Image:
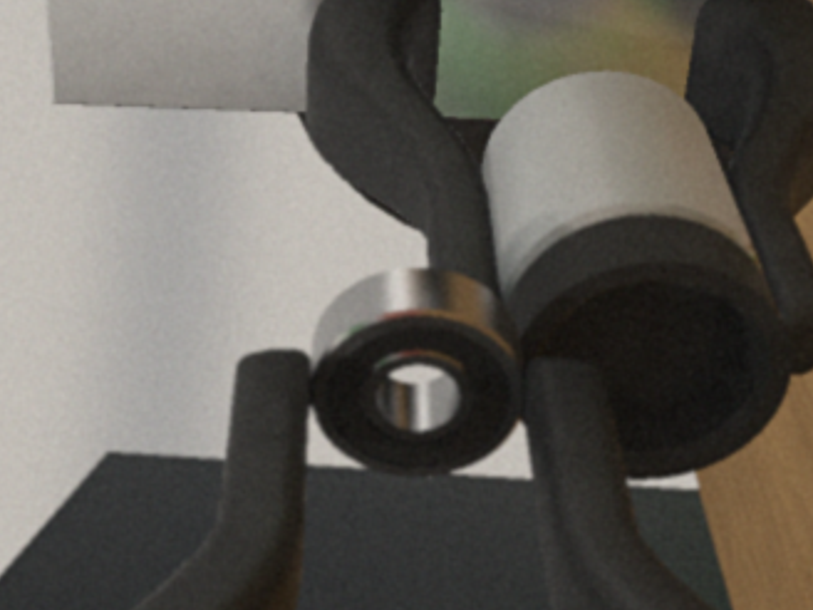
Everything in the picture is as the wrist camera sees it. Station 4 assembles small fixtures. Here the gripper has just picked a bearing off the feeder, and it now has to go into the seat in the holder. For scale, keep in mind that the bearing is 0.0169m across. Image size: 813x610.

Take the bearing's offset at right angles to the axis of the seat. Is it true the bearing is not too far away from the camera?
Yes
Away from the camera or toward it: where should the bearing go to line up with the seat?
Away from it
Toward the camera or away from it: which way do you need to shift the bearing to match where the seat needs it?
Away
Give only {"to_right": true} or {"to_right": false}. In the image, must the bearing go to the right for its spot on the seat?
{"to_right": true}
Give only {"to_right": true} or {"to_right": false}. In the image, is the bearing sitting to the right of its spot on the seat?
{"to_right": false}
